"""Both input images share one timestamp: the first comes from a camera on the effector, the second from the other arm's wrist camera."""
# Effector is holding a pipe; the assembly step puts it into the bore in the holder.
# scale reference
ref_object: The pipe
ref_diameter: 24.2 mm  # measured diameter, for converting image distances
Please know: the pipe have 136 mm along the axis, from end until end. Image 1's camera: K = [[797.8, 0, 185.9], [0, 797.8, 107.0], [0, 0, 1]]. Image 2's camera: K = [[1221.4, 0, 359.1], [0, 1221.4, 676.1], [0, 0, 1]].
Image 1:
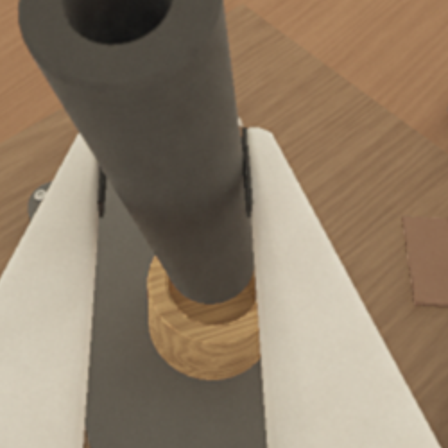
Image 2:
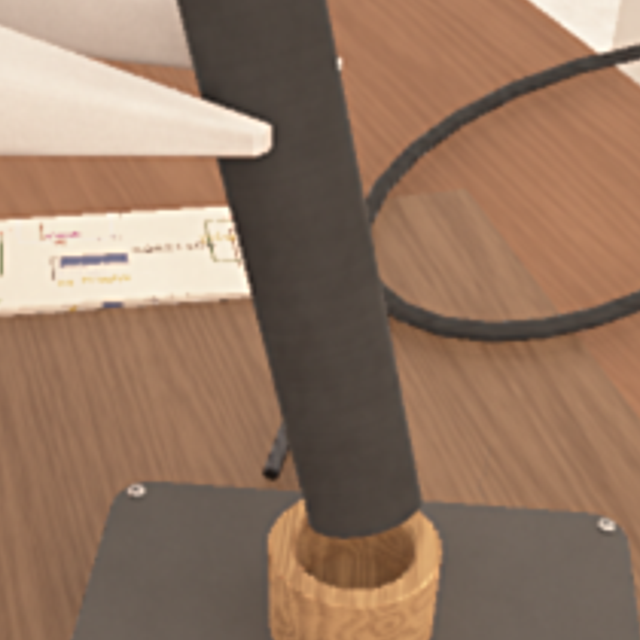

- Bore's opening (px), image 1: [214, 280]
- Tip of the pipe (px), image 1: [210, 259]
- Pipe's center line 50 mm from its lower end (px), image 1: [191, 206]
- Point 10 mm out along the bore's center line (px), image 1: [215, 262]
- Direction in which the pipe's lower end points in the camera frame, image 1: [0.11, 0.40, 0.91]
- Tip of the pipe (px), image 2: [365, 509]
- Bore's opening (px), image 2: [355, 544]
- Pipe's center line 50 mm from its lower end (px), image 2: [311, 270]
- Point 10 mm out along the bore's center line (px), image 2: [357, 509]
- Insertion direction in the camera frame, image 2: [-0.04, 0.66, 0.75]
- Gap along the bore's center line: 9.4 mm
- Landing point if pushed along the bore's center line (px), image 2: [363, 542]
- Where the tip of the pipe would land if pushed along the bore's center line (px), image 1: [209, 276]
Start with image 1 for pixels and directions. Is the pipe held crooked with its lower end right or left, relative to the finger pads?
Right
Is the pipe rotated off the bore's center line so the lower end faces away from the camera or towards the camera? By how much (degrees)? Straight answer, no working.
Away, 19°
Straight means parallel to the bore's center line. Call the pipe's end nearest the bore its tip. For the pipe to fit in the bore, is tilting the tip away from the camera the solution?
No
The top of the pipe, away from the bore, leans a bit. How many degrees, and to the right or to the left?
5° to the left
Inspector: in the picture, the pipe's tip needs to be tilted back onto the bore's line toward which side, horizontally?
Left
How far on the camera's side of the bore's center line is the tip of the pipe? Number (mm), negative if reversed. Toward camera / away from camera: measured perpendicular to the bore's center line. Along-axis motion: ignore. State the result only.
-1.1
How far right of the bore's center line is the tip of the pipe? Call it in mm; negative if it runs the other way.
-1.5
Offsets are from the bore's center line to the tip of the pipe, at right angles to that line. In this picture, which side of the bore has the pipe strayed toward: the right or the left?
It has strayed toward the left.
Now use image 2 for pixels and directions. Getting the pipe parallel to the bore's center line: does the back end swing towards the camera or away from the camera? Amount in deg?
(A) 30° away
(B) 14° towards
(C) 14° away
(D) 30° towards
B
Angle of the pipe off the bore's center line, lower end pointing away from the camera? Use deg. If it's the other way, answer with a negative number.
-14
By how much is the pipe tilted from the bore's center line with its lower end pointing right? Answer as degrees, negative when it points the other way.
+14
